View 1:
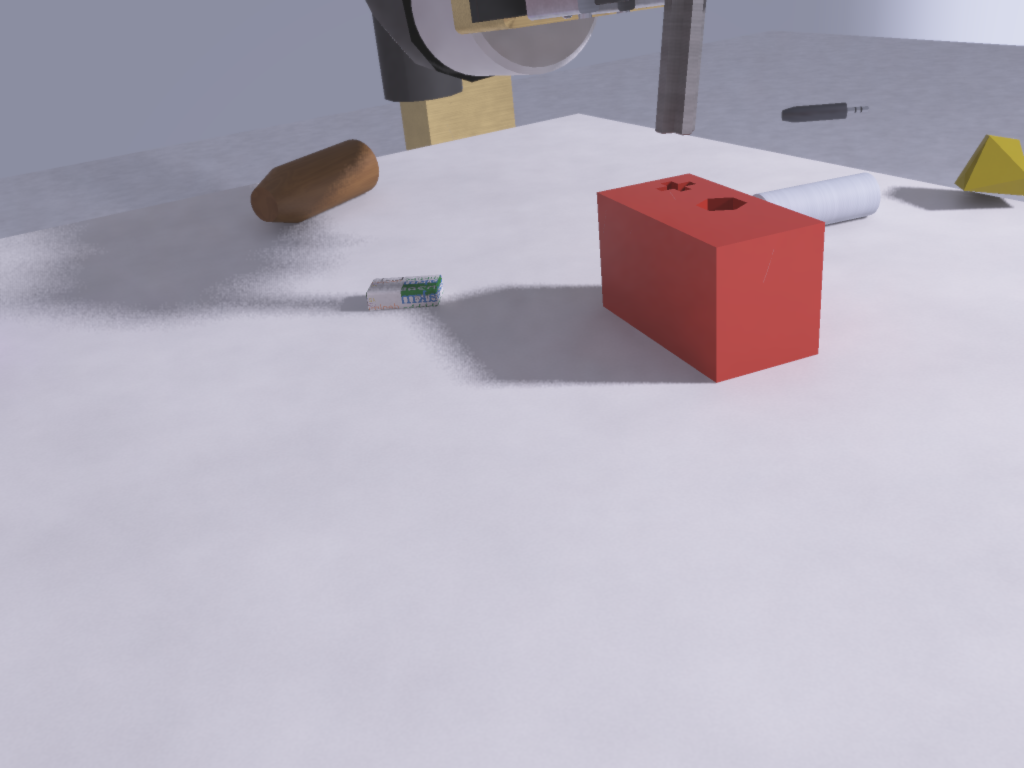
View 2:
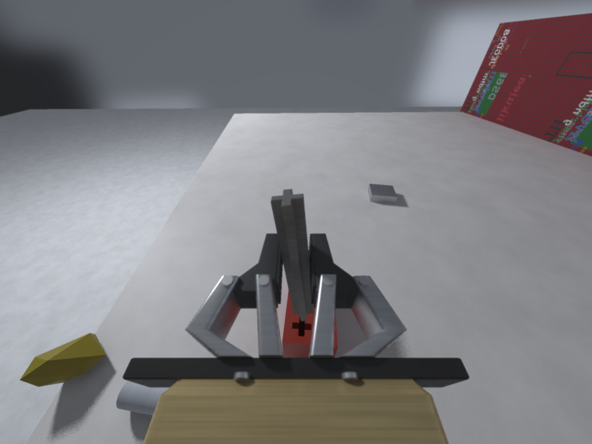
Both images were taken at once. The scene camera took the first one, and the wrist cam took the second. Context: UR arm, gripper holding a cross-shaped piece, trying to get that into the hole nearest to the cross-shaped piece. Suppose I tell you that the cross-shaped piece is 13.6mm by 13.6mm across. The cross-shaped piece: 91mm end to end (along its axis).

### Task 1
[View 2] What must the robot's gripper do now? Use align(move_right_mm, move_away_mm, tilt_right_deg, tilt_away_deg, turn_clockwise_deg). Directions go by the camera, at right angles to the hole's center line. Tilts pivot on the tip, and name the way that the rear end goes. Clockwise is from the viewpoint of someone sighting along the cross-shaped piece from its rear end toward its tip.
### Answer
align(-0.7, -1.2, 6, -1, 5)
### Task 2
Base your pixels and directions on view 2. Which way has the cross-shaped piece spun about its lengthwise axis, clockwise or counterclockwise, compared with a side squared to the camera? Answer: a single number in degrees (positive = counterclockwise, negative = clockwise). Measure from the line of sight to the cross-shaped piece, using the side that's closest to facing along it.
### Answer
-6
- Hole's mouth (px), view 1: (675, 186)
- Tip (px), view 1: (674, 131)
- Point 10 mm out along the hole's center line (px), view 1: (675, 158)
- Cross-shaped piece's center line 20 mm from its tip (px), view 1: (679, 71)
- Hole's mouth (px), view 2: (301, 326)
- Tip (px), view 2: (303, 311)
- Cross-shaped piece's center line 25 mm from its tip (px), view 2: (300, 289)
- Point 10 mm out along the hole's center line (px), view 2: (302, 319)
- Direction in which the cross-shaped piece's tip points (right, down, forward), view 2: [0.10, 0.78, 0.62]
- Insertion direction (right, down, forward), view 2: [-0.01, 0.77, 0.64]
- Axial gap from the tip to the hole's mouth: 19.4 mm
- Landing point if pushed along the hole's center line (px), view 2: (302, 324)
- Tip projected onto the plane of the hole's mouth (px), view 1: (675, 187)
